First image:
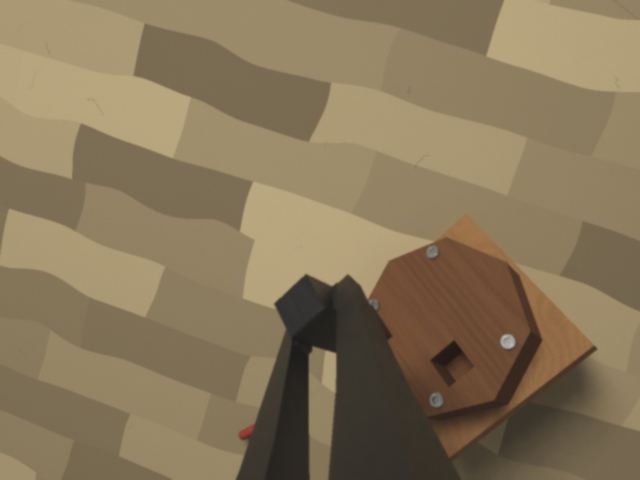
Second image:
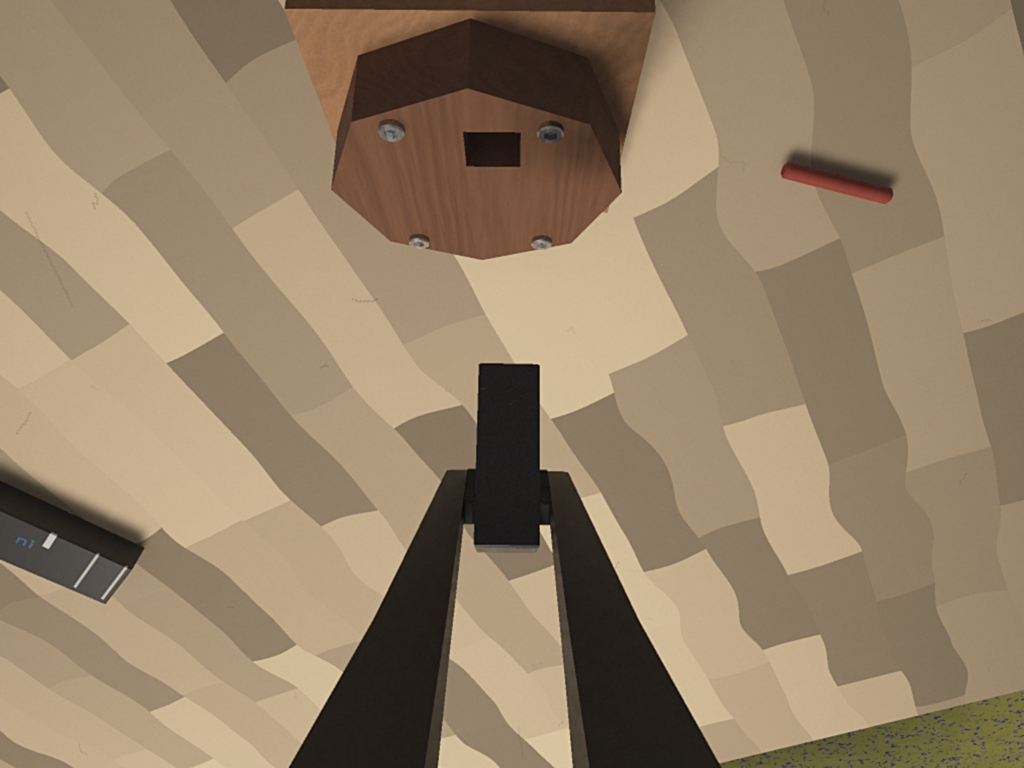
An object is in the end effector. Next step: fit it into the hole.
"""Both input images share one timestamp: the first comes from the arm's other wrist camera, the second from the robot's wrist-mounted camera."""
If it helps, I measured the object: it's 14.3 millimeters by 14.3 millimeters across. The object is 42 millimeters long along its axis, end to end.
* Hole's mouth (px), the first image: (451,363)
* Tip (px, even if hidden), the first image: (368,333)
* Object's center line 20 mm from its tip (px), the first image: (338,321)
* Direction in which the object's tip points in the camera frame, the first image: [0.56, 0.34, 0.76]
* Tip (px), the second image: (509,372)
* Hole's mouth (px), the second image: (492,150)
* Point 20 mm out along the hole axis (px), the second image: (490,217)
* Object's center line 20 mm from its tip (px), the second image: (507,453)
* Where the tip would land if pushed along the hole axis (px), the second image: (512,164)
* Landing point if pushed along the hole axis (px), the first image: (434,359)
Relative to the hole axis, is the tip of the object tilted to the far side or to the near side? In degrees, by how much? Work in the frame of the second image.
0 degrees
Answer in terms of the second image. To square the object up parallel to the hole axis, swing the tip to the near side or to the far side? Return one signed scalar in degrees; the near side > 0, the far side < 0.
0
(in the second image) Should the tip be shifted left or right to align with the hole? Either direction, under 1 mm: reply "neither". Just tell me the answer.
Left
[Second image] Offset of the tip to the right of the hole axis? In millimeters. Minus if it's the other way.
+5.2
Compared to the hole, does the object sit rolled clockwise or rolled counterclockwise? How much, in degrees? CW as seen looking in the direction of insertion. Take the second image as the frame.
1 degree clockwise
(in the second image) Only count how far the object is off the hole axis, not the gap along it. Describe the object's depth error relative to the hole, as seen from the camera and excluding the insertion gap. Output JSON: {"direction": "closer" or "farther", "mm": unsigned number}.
{"direction": "farther", "mm": 6.2}
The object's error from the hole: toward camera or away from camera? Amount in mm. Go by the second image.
Away from camera, 6.2 mm.
